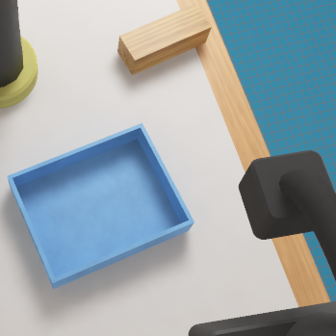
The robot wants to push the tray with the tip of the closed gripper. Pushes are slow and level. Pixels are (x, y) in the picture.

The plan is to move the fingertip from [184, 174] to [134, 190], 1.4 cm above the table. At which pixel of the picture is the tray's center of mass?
[98, 205]

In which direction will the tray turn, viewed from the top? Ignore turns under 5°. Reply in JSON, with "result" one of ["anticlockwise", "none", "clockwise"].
{"result": "none"}
